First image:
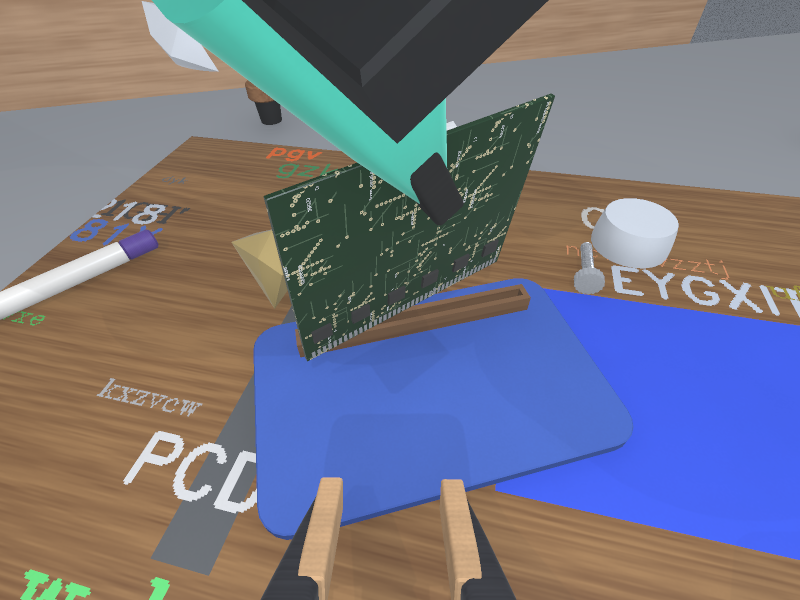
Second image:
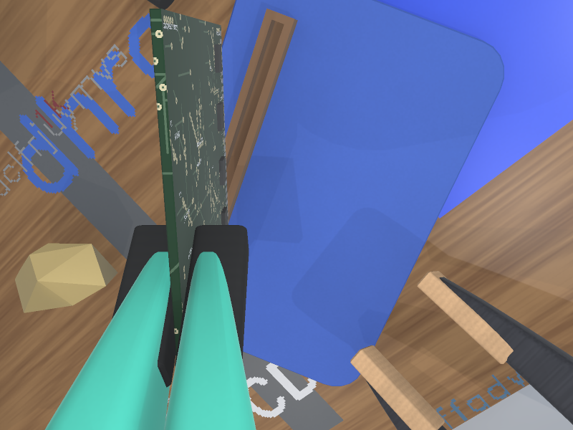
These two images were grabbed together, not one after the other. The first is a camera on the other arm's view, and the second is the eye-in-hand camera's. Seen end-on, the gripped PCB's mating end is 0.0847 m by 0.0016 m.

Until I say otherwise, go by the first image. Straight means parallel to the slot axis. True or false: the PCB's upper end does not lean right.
false
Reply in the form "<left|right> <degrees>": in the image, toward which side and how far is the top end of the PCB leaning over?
right 4
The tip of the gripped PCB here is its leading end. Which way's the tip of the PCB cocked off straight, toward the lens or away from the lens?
Away
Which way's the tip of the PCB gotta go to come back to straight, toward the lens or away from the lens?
Toward
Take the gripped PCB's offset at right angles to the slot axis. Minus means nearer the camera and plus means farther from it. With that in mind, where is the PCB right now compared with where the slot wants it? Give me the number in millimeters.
-1 mm
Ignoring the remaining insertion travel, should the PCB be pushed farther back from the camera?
Yes.
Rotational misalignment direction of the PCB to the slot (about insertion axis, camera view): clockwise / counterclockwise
counterclockwise
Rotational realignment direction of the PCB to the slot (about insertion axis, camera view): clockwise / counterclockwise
clockwise
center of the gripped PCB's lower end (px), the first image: (410, 305)
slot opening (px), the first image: (416, 313)
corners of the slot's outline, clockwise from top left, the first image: (302, 332), (518, 288), (522, 294), (302, 339)
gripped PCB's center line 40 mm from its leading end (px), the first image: (419, 226)
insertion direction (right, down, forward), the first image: [0.02, 0.69, 0.72]
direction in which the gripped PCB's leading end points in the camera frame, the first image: [-0.05, 0.59, 0.80]
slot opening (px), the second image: (229, 168)
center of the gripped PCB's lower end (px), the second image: (224, 181)
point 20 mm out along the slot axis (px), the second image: (210, 184)
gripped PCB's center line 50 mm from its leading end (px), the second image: (195, 245)
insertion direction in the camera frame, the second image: [0.14, -0.30, 0.94]
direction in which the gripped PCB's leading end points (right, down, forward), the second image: [0.00, -0.31, 0.95]
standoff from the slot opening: 6 mm
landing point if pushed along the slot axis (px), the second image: (229, 177)
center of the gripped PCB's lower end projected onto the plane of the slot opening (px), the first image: (410, 315)
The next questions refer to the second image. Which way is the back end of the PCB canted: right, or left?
It's canted right.
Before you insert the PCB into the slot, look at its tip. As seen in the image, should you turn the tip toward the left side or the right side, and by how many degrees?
The right side, 8 degrees
